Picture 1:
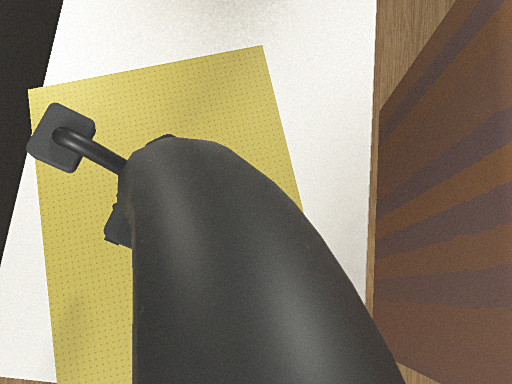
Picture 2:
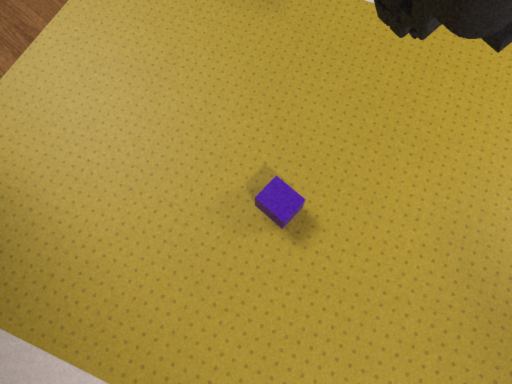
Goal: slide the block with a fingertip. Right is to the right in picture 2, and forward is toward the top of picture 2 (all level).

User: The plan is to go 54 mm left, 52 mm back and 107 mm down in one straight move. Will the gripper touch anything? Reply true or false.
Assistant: true
